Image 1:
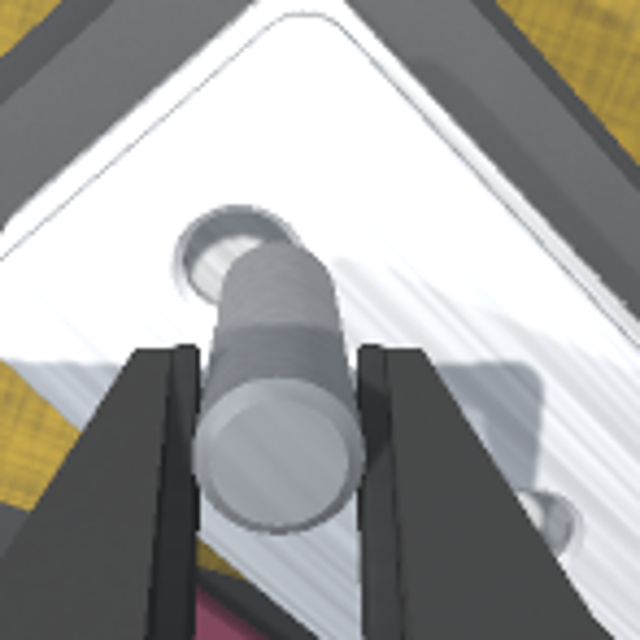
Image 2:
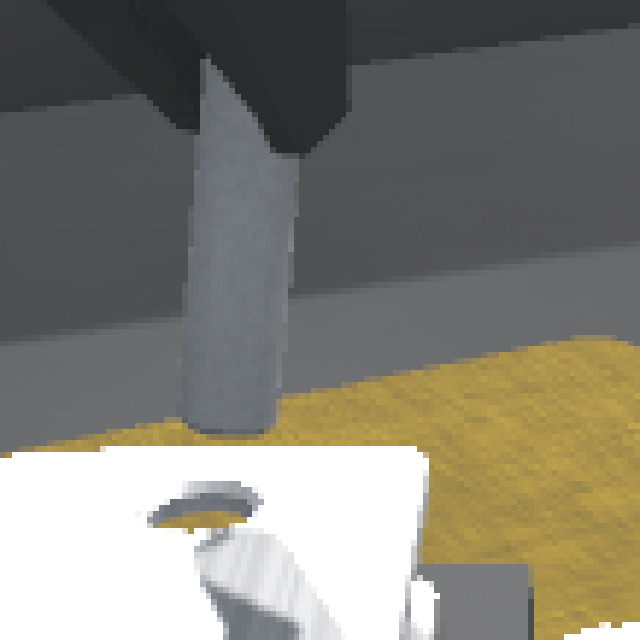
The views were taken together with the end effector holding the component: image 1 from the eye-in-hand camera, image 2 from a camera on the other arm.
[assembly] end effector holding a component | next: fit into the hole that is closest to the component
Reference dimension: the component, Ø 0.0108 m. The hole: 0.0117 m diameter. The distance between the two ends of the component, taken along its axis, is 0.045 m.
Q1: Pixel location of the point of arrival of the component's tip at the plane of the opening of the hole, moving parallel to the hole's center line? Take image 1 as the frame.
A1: (278, 254)

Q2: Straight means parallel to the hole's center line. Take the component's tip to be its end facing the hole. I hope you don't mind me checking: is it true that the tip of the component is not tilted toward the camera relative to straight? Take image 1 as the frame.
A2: Yes

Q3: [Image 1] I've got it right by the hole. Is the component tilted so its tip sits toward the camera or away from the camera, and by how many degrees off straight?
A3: Tip away from the camera, 12°

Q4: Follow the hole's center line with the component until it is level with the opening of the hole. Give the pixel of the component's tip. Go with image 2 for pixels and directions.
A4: (233, 510)

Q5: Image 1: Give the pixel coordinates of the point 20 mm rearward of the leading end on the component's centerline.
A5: (278, 353)

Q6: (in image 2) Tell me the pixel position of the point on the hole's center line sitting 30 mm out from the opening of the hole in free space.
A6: (176, 241)

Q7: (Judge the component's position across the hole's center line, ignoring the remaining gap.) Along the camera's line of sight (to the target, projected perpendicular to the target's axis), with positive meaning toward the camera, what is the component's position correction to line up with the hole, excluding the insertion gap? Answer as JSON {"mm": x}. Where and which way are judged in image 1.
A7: {"mm": -1.6}

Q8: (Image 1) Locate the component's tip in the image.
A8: (278, 294)

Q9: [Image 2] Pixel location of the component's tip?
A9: (226, 428)

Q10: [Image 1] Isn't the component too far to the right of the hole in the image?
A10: Yes

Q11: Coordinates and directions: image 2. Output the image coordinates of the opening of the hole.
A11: (199, 505)

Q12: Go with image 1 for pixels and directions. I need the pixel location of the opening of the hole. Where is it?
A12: (240, 267)

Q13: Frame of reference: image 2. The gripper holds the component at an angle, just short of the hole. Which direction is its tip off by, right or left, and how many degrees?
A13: Left, 9 degrees

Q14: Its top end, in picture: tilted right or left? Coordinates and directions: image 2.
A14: right
